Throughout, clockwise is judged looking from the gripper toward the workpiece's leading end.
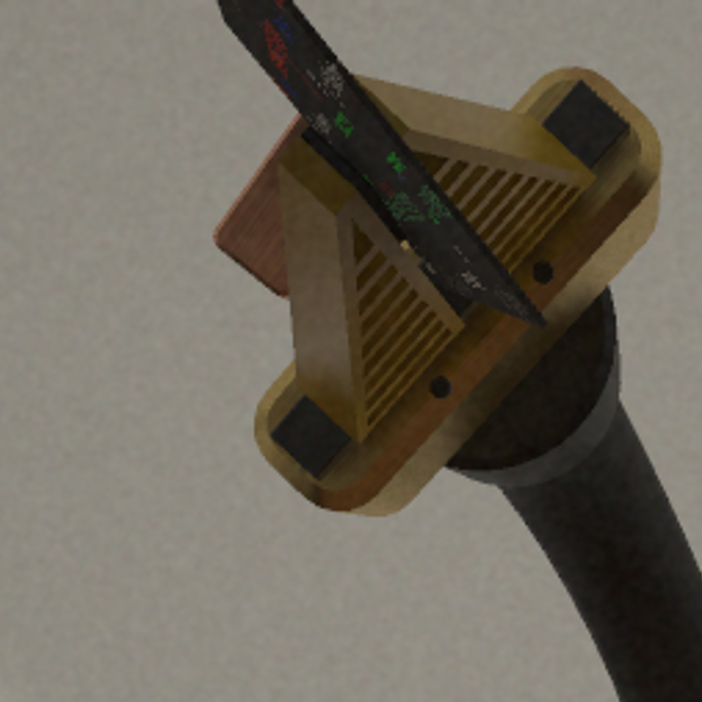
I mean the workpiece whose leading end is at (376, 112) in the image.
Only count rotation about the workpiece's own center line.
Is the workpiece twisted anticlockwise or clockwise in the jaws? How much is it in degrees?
6° anticlockwise
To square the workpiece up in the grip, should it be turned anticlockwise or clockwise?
Clockwise
